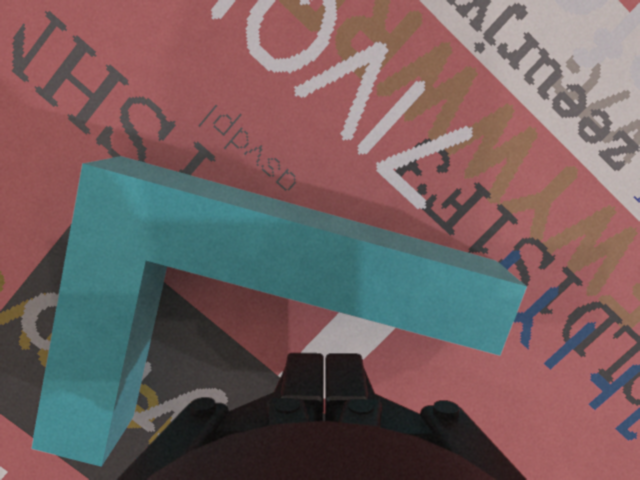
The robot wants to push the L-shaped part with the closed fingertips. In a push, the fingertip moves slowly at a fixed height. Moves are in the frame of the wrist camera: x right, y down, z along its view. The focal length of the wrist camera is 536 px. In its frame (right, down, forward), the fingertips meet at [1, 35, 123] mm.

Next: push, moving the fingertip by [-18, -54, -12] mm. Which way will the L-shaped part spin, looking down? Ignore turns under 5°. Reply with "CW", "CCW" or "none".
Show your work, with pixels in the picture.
The push goes from [324, 394] to [237, 152].
In the picture, it goes mostly up.
The center of mass is at [230, 282]. Projected to the push's height, it's at [227, 288].
The push's line passes right of the center of mass.
Pushing up, right of the center of mass, turns it counterclockwise.
Answer: CCW

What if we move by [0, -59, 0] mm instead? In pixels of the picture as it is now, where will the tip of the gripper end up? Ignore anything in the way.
[324, 138]

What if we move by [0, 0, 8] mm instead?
[324, 385]

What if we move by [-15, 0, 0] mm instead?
[259, 394]
